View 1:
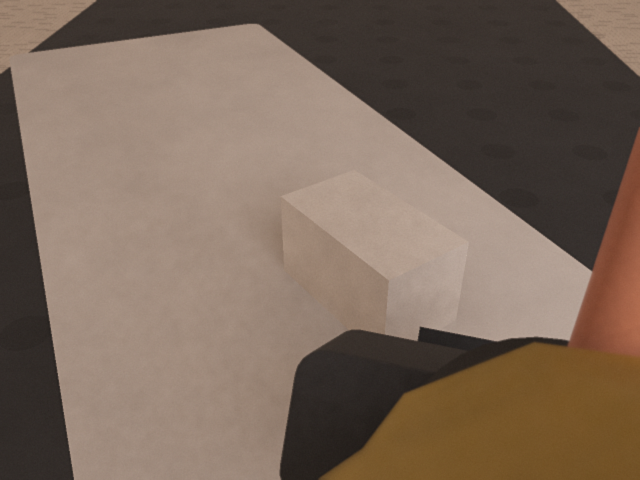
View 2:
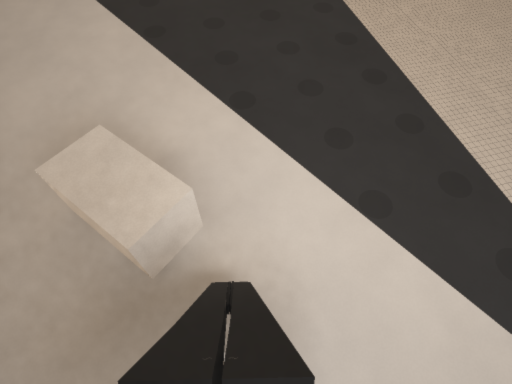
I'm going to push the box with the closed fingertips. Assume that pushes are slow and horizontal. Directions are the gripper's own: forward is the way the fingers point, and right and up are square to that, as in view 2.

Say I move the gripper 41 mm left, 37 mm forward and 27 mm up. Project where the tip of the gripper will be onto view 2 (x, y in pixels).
(159, 204)

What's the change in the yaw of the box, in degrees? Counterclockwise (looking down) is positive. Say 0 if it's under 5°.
10
